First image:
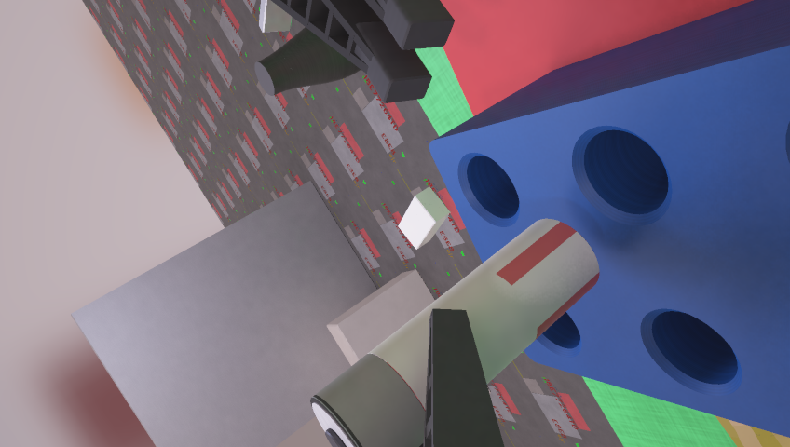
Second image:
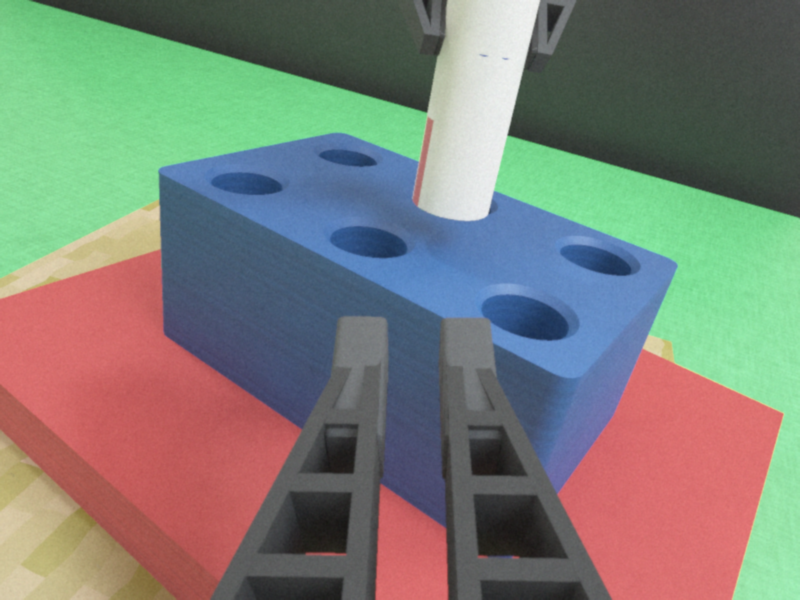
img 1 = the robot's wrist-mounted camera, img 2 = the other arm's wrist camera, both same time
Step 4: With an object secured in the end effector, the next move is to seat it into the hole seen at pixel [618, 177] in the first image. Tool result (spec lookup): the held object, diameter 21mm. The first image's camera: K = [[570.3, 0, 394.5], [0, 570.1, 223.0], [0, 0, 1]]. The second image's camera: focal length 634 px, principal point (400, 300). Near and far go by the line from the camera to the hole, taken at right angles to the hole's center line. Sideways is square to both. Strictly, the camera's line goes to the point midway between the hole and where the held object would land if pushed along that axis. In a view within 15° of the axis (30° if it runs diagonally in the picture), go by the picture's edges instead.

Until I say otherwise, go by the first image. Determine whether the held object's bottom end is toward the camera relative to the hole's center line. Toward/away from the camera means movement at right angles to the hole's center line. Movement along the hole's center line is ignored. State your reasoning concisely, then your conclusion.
The first image: tip at (563, 254), hole at (618, 177)
The second image: tip at (450, 206), hole at (370, 236)
Let g be the gap along the axis, d the offset away from the first image's camera, and s the offset downward in the first image
s ≈ 6.3 mm
In the first image it looks 21.5 mm out along the axis: 0.71 g + 0.7 d - 0.02 s = 21.5
In the second image it looks 20.3 mm across the axis (right is positive): 0.99 d + 0.14 s = 20.3
Solving: g = 11.1 mm, d = 19.6 mm
Answer: no

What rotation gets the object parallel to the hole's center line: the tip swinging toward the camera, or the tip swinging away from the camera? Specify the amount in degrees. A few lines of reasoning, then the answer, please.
Tip at (563, 254)
50 mm back along its center line: (415, 379)
If it were straight, that would be at (411, 375)
The difference has a component of 0.4 px toward the camera
At about 1.41 px/mm, that's 0.4 / 1.41 = 0.3 mm
Its back end leans asin(0.3 / 50) = 0° that way
Answer: 0°

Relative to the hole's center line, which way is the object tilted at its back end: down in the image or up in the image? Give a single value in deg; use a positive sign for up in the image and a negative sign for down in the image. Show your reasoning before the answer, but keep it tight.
Tip at (563, 254)
50 mm back along its center line: (415, 379)
If it were straight, that would be at (411, 375)
The difference has a component of 5.8 px down in the image
At about 4.84 px/mm, that's 5.8 / 4.84 = 1.2 mm
Its back end leans asin(1.2 / 50) = 1° that way, so its tip points up in the image
Answer: -1

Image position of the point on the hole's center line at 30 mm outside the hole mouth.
(530, 243)

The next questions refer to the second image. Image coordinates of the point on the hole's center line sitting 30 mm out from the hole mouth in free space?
(386, 129)

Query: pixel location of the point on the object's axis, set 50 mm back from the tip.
(491, 7)

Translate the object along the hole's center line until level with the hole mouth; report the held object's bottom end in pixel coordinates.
(442, 242)

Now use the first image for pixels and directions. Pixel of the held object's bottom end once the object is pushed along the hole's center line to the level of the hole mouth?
(591, 231)
